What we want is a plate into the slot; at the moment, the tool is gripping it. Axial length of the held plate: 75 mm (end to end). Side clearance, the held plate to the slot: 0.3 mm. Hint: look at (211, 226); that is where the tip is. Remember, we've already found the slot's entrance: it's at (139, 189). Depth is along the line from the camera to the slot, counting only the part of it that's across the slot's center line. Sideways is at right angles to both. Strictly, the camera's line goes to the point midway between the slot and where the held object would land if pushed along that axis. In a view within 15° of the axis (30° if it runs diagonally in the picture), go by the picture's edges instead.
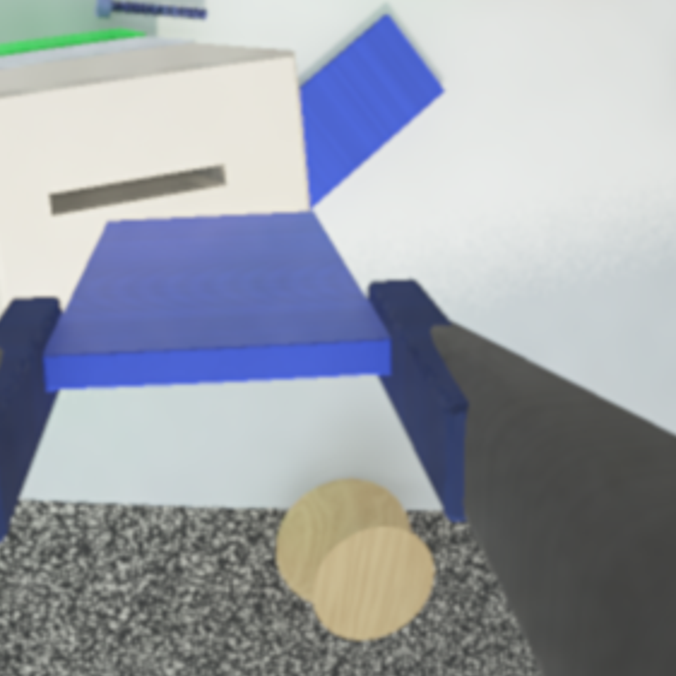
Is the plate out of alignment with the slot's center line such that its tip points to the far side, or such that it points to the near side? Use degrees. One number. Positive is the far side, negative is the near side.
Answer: 18

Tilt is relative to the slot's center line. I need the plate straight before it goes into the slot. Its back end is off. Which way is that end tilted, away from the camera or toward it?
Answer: Toward the camera.

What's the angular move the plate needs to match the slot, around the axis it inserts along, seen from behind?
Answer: 4 degrees counterclockwise

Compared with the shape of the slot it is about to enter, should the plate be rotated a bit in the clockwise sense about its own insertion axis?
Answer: No

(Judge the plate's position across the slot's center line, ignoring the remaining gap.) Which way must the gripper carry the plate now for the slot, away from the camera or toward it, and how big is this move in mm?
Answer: Toward the camera, 3.7 mm.

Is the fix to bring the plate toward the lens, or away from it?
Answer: Toward the lens, 3.7 mm.

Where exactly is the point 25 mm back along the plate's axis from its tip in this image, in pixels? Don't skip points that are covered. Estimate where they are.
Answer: (212, 257)

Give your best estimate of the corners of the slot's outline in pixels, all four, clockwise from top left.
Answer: (48, 193), (224, 163), (227, 185), (51, 216)

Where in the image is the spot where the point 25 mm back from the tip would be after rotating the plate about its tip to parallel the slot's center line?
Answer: (275, 257)

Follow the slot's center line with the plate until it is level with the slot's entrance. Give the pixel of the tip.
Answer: (157, 199)
